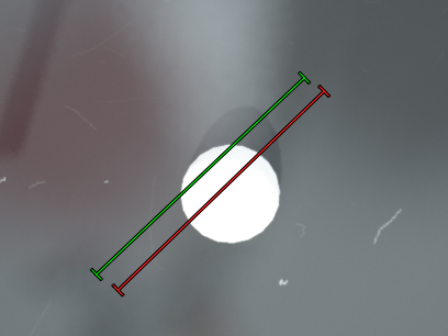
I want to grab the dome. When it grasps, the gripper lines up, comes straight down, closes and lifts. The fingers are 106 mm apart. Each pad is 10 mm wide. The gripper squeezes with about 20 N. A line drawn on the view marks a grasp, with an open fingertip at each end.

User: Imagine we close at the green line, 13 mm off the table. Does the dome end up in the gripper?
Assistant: No
